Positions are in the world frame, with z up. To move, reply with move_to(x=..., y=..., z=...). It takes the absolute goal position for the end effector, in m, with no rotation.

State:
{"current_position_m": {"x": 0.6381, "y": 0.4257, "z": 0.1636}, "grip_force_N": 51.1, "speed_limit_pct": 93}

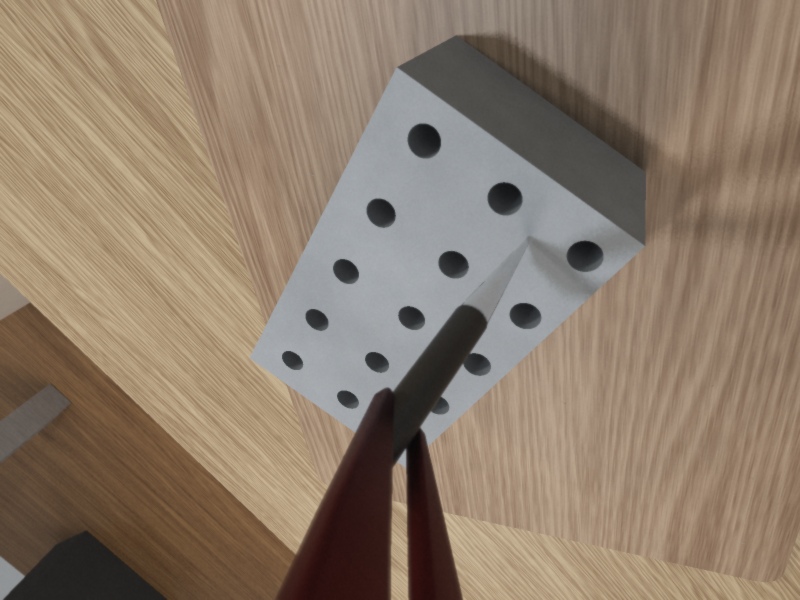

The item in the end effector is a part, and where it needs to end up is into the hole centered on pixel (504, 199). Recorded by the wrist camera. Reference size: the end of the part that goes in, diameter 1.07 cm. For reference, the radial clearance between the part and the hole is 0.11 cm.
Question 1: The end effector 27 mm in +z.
move_to(x=0.6381, y=0.4257, z=0.1906)
